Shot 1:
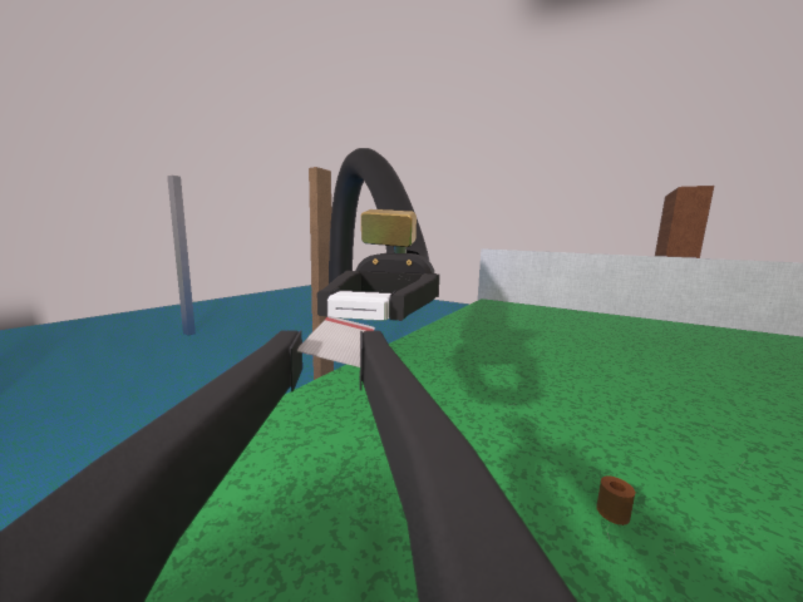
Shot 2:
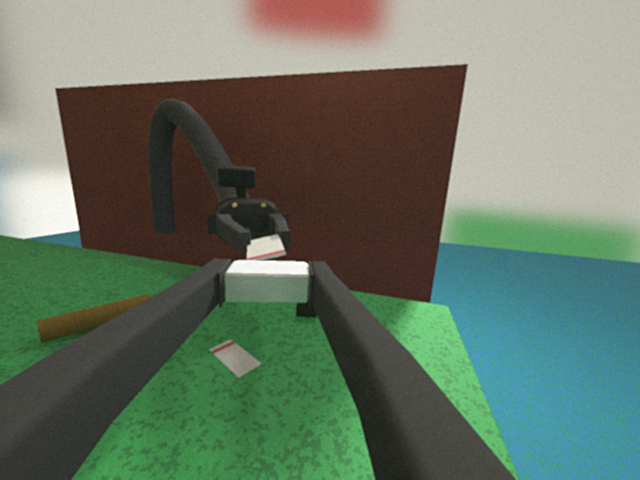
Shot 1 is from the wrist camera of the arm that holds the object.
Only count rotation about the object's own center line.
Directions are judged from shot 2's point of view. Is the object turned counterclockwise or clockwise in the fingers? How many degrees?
13° counterclockwise
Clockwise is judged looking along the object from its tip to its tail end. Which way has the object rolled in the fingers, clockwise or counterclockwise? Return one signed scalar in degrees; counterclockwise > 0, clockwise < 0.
+13
